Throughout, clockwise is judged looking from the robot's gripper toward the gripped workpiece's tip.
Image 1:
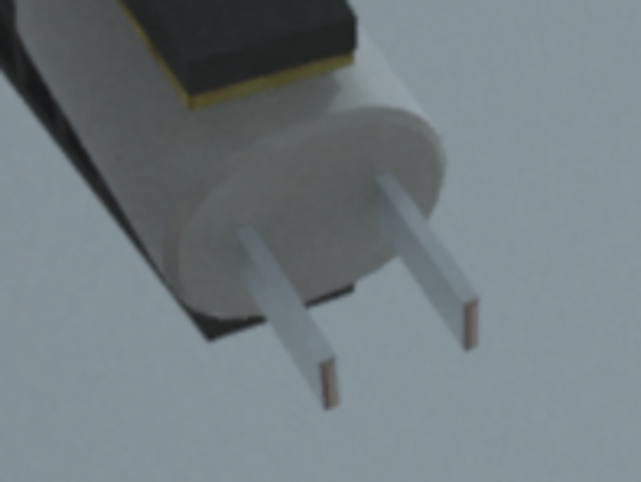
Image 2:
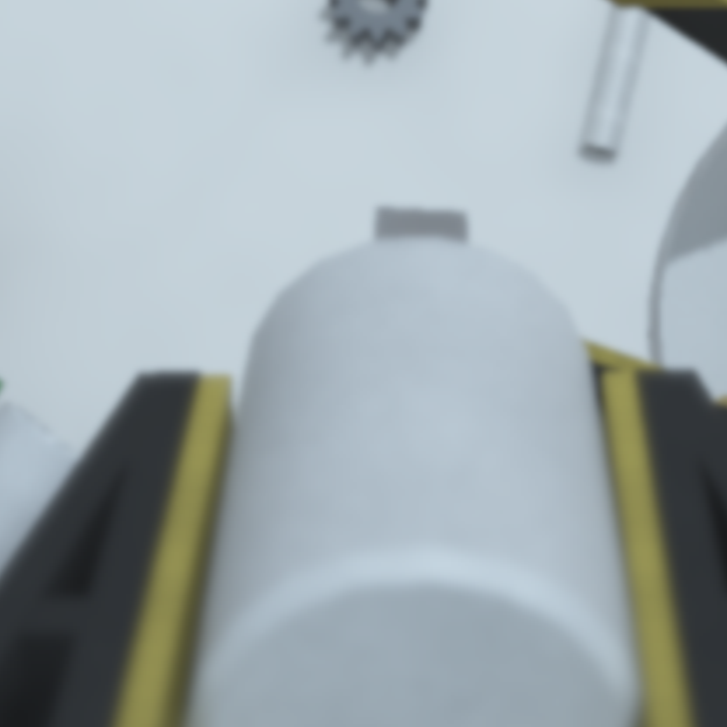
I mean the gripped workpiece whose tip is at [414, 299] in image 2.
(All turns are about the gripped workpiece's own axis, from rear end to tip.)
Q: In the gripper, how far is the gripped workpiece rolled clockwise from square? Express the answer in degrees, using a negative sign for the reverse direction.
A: 4

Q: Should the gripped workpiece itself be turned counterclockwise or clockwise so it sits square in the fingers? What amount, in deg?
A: Counterclockwise, 4°
